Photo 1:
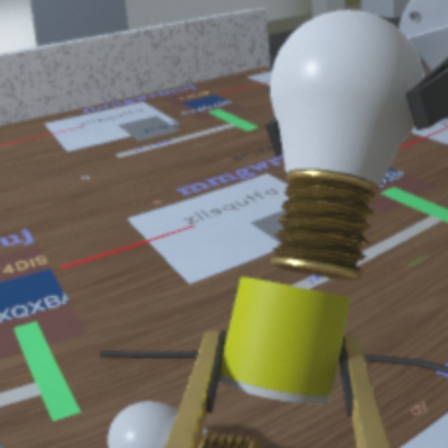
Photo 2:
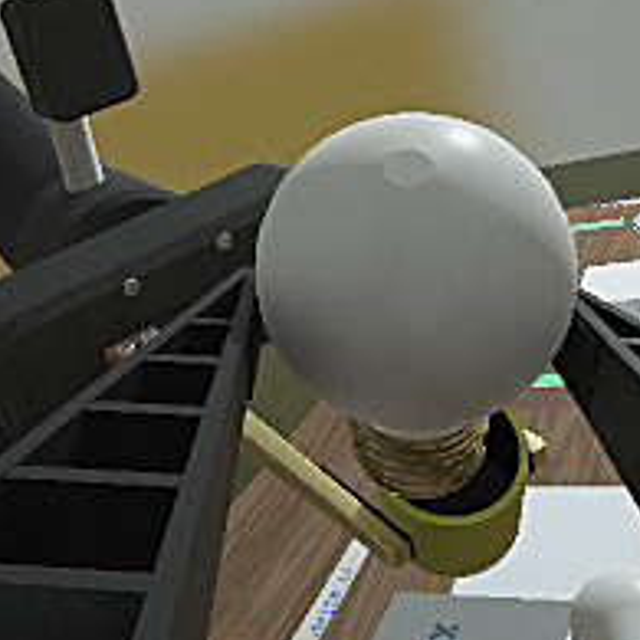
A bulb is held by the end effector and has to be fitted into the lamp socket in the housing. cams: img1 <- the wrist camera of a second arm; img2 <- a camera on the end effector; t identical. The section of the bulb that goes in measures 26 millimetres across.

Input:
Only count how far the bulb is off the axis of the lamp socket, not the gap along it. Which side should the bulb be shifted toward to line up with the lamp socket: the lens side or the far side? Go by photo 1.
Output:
the far side

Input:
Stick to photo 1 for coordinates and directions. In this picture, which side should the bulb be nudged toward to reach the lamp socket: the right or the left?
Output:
It should be nudged toward the left.

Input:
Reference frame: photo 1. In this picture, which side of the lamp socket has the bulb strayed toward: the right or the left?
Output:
It has strayed toward the right.

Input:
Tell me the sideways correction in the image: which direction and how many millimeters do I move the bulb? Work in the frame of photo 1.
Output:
Left, 4.4 mm
